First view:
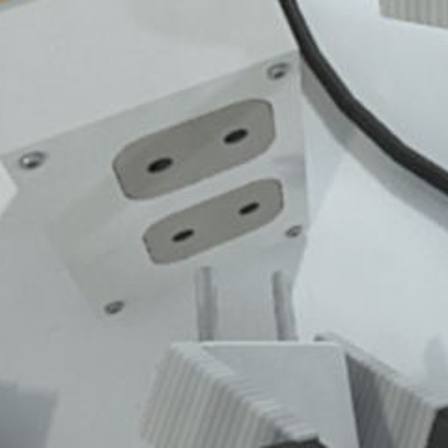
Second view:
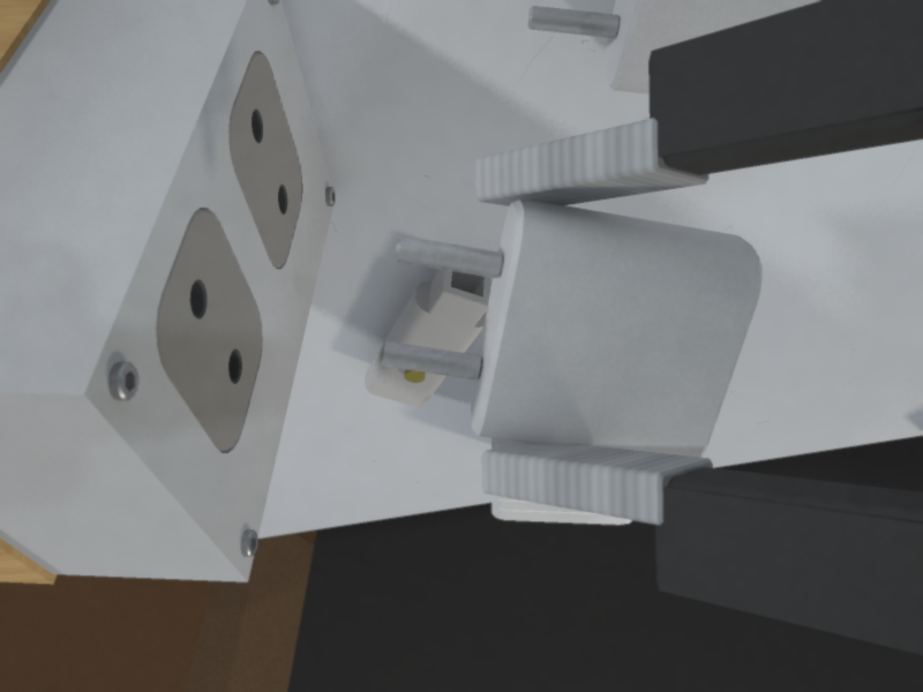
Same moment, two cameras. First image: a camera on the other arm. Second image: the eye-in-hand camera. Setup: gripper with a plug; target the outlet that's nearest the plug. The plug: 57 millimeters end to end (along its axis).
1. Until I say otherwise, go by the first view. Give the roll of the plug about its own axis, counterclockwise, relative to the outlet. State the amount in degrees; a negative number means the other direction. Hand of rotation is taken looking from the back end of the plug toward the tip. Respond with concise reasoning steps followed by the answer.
Across its tip, its midline runs from [196, 269] to [288, 273]
Matched to the outlet, that would run from [192, 281] to [294, 262]
So it's rolled about 31° clockwise
Final answer: -31
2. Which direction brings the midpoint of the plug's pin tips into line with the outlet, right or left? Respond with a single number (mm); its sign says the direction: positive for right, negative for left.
-1.6
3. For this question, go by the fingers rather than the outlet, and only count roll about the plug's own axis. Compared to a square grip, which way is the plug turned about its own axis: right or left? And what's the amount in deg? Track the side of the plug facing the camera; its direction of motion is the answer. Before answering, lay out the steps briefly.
Across its tip, its midline runs from [196, 269] to [288, 273]
Square in the fingers, that would run from [208, 261] to [276, 281]
So it's rolled about 22° left
Final answer: Left, 22 deg
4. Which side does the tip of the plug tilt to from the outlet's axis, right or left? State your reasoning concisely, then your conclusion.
Tip at [243, 271]
20 mm back along its center line: [251, 369]
If it were straight, that would be at [272, 363]
The difference has a component of 22.3 px left
At about 4.98 px/mm, that's 22.3 / 4.98 = 4.5 mm
Its back end leans asin(4.5 / 20) = 13° that way, so its tip points right
Final answer: Right
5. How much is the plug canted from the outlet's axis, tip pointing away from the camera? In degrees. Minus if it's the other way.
1
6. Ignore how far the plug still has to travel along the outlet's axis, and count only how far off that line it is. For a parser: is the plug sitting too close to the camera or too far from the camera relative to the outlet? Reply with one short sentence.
It is too far from the camera.
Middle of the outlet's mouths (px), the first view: [198, 150]
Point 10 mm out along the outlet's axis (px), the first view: [210, 188]
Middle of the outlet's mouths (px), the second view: [218, 334]
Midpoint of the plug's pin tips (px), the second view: [388, 302]
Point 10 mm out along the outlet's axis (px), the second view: [275, 335]
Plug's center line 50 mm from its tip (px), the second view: [673, 347]
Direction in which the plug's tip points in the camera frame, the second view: [-0.98, -0.15, -0.08]
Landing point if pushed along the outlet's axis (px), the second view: [223, 301]
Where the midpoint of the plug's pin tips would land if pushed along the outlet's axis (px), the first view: [208, 159]
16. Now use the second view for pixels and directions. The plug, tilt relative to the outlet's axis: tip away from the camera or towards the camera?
Towards
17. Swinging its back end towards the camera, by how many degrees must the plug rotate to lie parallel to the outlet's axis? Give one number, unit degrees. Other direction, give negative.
10
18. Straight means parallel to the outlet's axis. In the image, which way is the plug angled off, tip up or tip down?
Tip up
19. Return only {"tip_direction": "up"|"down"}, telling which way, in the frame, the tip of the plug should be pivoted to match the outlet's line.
{"tip_direction": "down"}
